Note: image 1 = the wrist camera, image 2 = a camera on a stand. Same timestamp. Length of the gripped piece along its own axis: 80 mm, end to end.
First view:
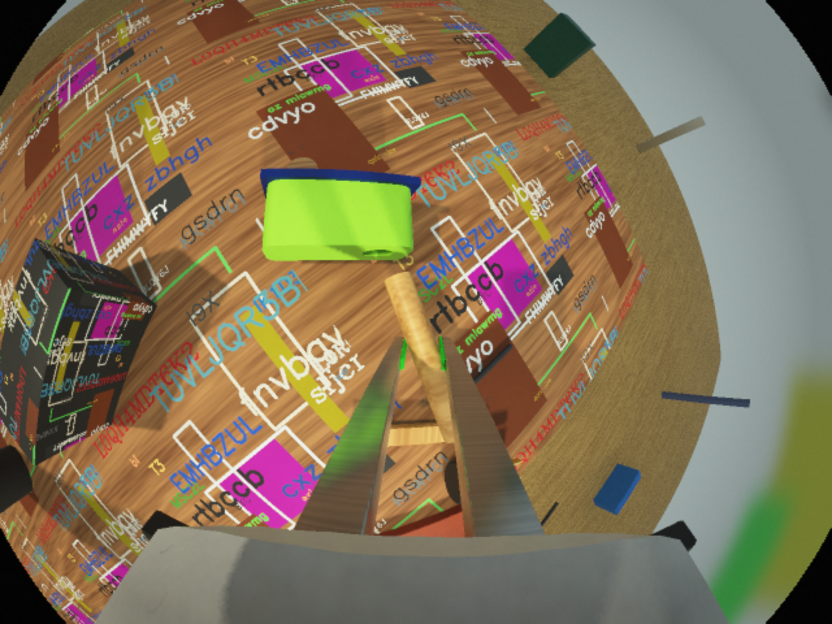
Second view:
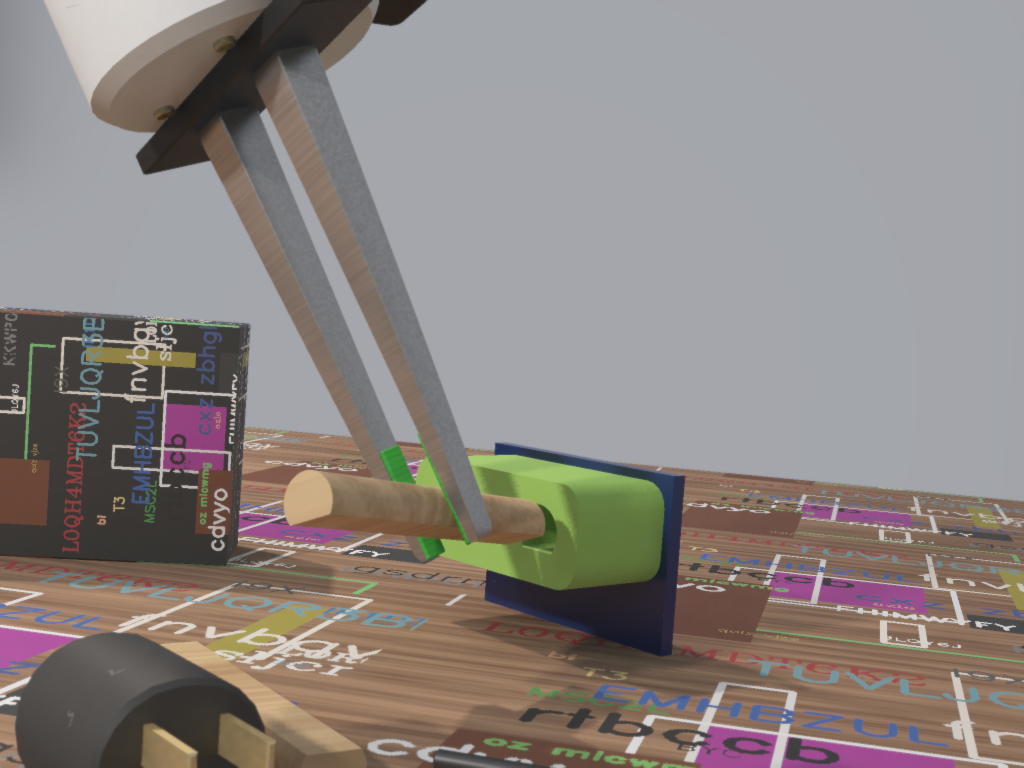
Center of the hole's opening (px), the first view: (377, 253)
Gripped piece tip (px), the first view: (397, 277)
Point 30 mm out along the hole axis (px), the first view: (380, 316)
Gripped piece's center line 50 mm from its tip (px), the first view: (435, 378)
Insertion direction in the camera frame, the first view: [-0.05, -1.00, 0.04]
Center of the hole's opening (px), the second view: (537, 532)
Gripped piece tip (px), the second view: (523, 525)
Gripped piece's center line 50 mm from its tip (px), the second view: (399, 512)
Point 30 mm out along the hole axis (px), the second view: (445, 538)
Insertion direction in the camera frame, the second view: [0.76, 0.02, 0.65]
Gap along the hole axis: 12.1 mm
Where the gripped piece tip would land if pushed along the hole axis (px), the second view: (559, 523)
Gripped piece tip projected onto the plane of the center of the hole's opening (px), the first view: (396, 252)
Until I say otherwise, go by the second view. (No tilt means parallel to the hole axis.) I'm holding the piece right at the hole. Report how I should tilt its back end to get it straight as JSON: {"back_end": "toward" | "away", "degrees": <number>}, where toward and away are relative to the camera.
{"back_end": "away", "degrees": 17}
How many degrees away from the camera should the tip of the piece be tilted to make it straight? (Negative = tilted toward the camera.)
-17°
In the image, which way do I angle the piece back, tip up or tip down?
Tip up
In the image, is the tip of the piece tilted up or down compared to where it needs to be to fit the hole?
down
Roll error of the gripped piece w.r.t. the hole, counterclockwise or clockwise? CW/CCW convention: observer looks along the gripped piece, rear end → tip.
Counterclockwise
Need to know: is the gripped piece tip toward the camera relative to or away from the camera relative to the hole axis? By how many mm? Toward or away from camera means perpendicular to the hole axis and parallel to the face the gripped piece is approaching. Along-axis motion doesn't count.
Toward, 8.6 mm
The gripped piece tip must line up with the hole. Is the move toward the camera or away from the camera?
Away
